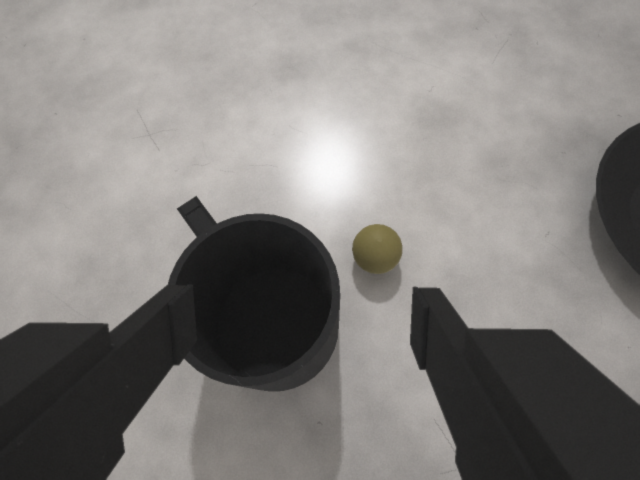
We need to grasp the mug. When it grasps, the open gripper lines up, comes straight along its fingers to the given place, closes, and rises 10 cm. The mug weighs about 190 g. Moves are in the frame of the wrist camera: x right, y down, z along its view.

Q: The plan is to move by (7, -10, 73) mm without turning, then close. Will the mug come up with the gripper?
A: Yes.

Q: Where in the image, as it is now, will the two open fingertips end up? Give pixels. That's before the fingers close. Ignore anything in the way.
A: (256, 263) and (390, 264)
